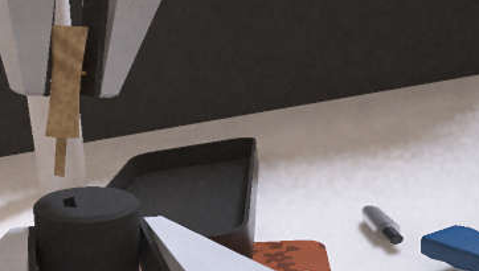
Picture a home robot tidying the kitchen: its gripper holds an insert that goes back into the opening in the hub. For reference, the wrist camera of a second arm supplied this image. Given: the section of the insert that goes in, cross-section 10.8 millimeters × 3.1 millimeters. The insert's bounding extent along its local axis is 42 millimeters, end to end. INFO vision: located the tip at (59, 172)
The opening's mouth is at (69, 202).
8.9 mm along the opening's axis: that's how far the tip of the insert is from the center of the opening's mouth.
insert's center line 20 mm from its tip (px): (63, 108)
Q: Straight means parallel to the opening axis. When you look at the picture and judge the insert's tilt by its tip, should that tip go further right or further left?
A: The tip should go further right.
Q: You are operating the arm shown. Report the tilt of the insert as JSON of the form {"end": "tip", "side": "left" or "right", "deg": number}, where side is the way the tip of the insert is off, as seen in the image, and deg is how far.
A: {"end": "tip", "side": "left", "deg": 7}
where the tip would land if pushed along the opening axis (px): (60, 199)
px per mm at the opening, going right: 3.2
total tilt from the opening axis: 7 deg
